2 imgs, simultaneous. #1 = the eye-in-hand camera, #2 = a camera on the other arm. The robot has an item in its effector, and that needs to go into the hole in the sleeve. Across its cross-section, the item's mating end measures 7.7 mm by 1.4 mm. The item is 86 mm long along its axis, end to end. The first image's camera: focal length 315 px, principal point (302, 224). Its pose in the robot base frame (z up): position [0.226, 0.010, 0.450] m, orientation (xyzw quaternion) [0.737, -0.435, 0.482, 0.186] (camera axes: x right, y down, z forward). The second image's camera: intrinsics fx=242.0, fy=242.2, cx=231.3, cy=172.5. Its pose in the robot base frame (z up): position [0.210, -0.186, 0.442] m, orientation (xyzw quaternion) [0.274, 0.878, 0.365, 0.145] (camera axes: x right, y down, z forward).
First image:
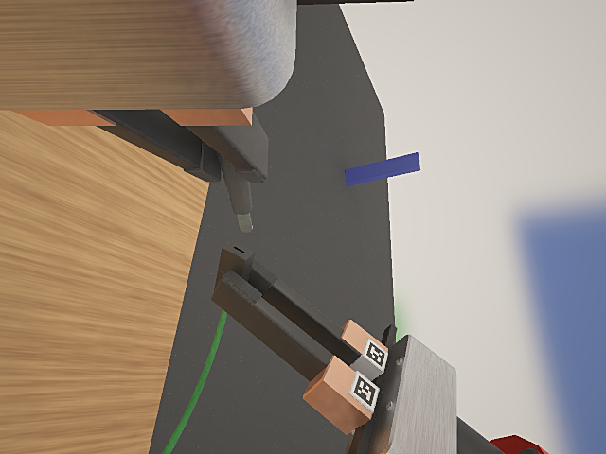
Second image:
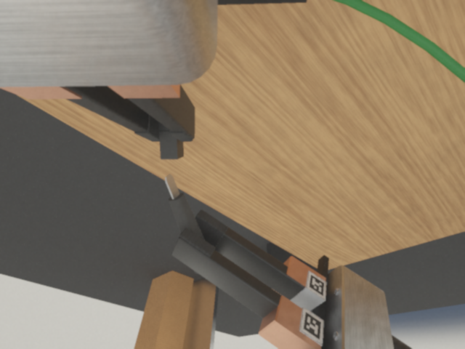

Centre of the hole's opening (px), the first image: (239, 249)
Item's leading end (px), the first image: (246, 231)
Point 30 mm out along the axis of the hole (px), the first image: (247, 210)
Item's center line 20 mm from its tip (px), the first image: (242, 206)
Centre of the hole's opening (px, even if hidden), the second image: (172, 158)
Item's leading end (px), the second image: (167, 175)
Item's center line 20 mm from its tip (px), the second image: (177, 199)
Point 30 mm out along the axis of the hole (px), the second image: (174, 199)
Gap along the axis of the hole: 12.4 mm
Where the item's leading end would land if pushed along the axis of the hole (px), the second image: (166, 158)
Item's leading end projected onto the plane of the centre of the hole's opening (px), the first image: (243, 247)
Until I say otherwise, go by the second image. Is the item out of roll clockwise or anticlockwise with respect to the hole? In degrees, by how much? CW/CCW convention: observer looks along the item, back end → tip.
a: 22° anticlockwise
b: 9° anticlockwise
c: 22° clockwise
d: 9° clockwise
a
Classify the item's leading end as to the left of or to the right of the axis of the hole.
Left
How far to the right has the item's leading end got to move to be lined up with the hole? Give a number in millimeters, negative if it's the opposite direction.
4.1
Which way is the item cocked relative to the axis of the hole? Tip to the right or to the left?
Left
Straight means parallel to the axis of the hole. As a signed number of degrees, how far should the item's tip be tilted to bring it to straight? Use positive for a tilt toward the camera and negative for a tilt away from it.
-8°
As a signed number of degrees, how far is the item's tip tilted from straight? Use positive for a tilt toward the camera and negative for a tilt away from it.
+8°
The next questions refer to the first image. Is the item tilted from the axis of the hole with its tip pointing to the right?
Yes
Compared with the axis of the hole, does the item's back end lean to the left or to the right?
Left
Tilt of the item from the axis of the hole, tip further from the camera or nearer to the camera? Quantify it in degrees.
8° further
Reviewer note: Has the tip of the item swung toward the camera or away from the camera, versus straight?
The tip has swung 8° away from the camera.
